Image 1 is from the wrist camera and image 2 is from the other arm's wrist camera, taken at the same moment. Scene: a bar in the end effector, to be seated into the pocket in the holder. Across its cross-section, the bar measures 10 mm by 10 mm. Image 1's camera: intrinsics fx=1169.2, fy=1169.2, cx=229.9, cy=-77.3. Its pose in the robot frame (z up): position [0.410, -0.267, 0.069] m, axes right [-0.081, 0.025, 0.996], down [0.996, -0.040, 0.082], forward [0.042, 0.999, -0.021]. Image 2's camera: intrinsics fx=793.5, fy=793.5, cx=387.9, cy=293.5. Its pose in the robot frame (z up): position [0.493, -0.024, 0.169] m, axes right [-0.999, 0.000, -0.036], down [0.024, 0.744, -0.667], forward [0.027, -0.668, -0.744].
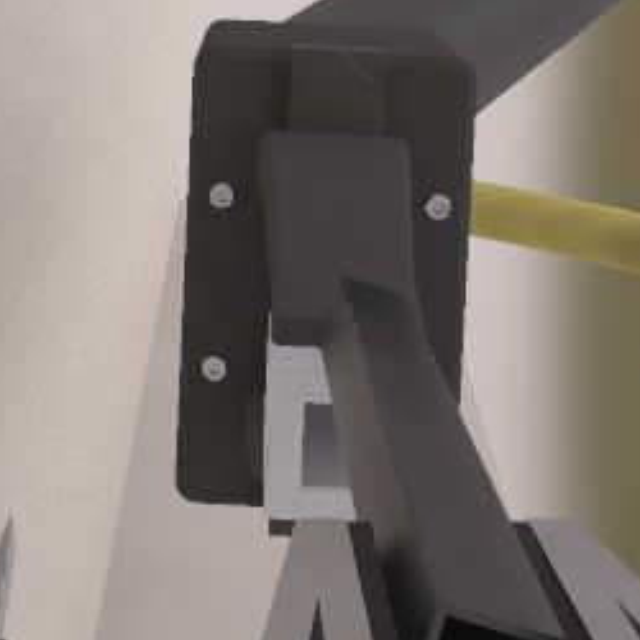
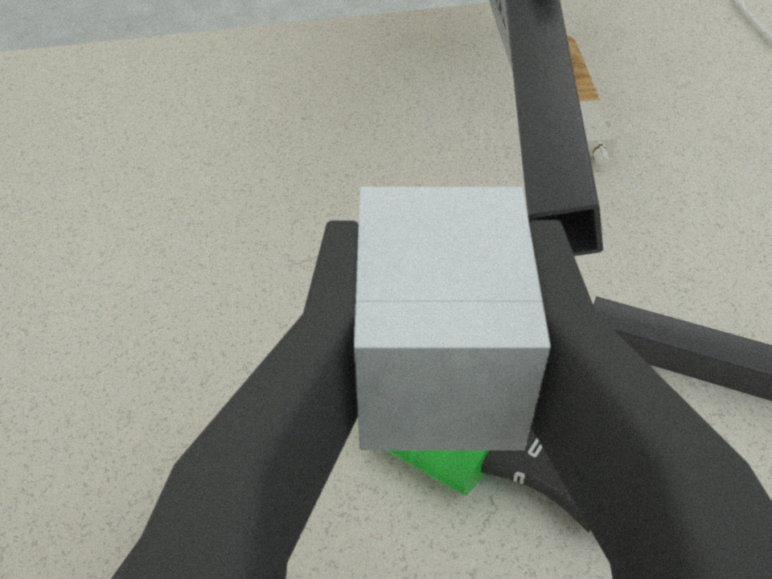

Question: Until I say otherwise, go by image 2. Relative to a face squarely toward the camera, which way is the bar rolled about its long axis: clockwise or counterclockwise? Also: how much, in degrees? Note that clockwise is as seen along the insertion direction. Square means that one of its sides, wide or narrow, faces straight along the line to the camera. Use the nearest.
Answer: Counterclockwise, 0.6°
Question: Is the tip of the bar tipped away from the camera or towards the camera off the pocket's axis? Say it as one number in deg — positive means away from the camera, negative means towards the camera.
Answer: 1.2
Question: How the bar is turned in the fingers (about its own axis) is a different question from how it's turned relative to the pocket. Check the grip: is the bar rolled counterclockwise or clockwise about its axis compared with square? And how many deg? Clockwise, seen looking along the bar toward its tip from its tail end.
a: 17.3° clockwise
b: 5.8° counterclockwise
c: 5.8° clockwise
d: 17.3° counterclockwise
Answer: a
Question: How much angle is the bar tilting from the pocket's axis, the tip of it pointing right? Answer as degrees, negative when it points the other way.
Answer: -2.7
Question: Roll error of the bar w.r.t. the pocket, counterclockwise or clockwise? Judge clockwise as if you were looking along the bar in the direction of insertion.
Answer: Clockwise
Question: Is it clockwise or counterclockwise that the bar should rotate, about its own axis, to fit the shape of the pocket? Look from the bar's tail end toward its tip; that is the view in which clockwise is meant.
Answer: Counterclockwise
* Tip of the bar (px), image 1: (362, 319)
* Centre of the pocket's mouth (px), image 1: (345, 448)
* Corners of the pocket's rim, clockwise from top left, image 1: (304, 403), (390, 408), (386, 492), (300, 487)
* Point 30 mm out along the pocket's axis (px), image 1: (362, 576)
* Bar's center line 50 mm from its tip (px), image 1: (421, 495)
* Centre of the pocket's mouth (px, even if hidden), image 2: (437, 243)
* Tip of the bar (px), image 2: (566, 233)
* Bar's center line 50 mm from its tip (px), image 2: (538, 42)
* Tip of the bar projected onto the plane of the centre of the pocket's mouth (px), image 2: (566, 236)
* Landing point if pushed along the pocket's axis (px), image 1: (361, 317)
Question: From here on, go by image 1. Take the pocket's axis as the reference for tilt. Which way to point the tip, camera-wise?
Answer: Toward the camera.
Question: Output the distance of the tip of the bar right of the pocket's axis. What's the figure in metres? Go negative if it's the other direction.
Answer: 0.005
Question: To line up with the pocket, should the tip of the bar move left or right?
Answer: Left
